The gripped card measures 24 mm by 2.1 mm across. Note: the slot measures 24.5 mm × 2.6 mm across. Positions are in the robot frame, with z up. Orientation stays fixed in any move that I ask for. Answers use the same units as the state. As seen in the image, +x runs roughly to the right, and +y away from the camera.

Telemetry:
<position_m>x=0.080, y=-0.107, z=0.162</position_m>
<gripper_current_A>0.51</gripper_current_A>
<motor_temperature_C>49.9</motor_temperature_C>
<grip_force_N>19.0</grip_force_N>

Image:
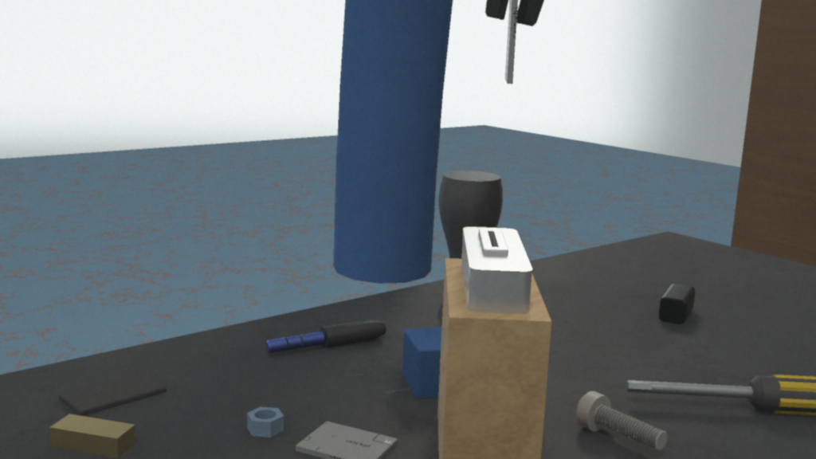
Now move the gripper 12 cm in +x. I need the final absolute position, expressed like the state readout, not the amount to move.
x=0.200, y=-0.107, z=0.162
